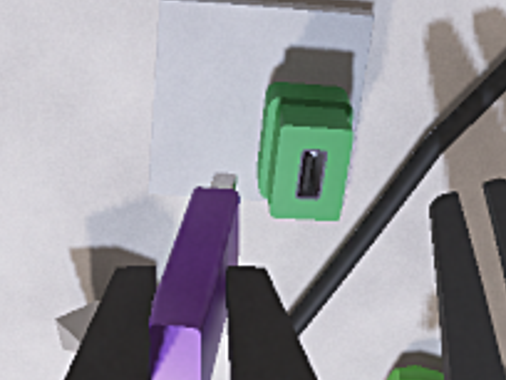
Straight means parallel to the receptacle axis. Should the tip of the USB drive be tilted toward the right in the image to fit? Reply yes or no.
no
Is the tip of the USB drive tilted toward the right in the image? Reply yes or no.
yes
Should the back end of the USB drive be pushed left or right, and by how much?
Right, 9.8°
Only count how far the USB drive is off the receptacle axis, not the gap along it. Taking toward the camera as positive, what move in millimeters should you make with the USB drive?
-18 mm
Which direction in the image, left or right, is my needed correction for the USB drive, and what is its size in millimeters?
Right, 20 mm
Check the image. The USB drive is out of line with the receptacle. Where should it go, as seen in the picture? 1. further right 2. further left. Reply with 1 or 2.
1
